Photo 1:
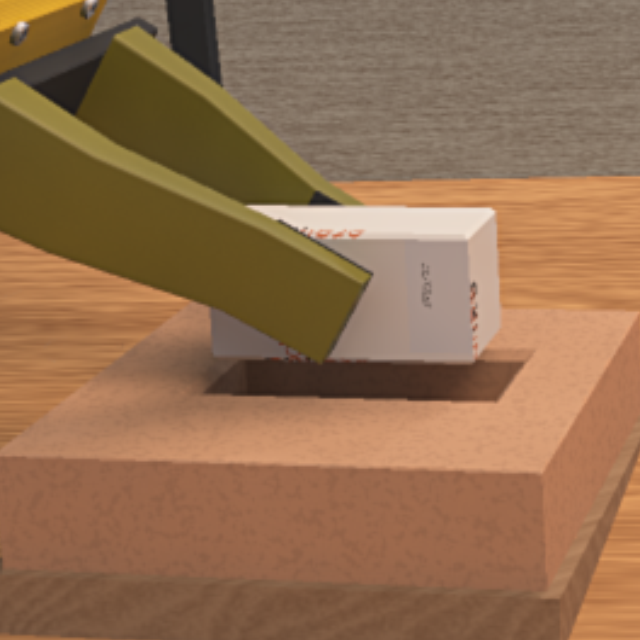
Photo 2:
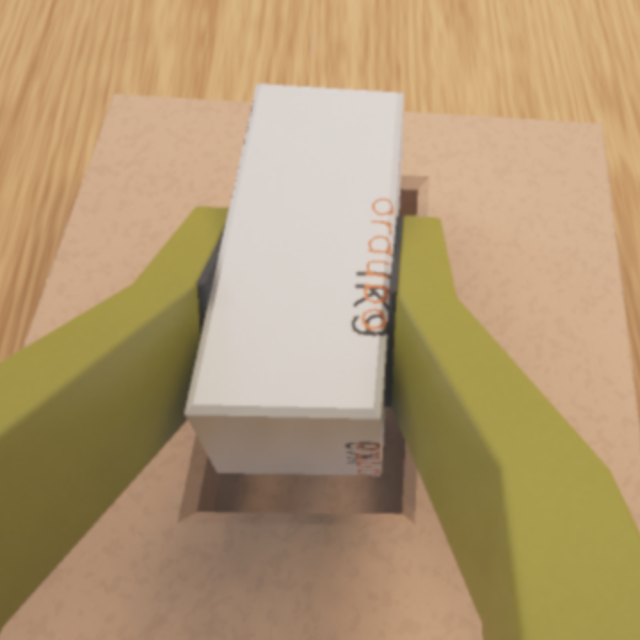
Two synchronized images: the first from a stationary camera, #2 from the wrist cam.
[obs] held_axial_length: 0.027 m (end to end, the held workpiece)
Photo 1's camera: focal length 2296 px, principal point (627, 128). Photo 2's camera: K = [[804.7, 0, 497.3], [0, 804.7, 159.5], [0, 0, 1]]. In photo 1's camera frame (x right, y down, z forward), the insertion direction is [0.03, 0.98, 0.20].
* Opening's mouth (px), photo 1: (361, 371)
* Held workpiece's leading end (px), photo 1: (359, 345)
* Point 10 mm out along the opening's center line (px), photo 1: (359, 324)
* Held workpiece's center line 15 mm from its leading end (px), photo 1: (355, 274)
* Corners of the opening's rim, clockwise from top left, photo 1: (192, 391), (244, 345), (524, 352), (490, 399)
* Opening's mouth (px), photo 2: (322, 323)
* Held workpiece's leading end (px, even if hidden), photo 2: (321, 310)
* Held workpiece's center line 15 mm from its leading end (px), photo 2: (315, 266)
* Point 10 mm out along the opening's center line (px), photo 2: (318, 296)
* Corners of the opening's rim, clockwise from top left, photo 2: (259, 175), (418, 183), (402, 511), (194, 508)
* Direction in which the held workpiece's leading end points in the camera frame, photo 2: [-0.11, 0.60, 0.79]
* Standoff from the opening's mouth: 5.5 mm
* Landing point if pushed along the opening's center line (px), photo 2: (323, 324)
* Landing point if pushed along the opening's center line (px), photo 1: (360, 371)
